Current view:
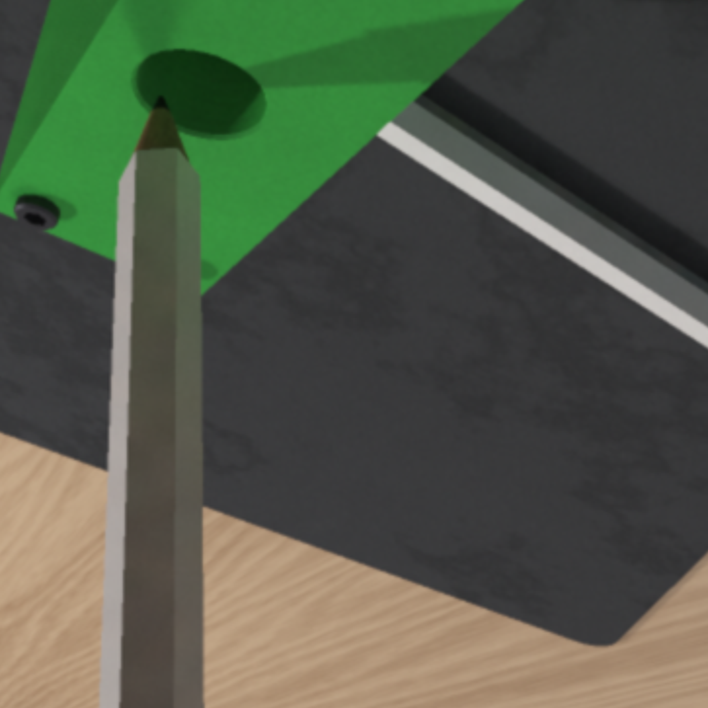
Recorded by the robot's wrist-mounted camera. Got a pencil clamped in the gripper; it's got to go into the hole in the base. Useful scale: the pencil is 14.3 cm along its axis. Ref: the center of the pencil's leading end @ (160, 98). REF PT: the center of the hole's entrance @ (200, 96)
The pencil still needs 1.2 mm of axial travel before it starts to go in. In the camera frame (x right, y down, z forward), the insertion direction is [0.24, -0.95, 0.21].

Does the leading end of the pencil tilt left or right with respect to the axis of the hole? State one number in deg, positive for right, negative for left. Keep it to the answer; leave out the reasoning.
-9

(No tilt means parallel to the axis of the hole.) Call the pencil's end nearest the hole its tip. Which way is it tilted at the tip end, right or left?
left

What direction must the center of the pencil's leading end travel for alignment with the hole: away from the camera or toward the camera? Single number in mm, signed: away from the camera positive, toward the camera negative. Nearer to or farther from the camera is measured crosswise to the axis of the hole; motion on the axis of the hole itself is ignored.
-0.8

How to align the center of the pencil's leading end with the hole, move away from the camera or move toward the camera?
toward

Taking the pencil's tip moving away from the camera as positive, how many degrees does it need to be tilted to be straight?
-22°

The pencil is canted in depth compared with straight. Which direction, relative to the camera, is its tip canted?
Away from the camera
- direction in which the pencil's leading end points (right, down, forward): [0.01, -0.84, 0.54]
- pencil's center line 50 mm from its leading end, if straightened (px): (48, 511)
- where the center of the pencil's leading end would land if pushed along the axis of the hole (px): (163, 89)
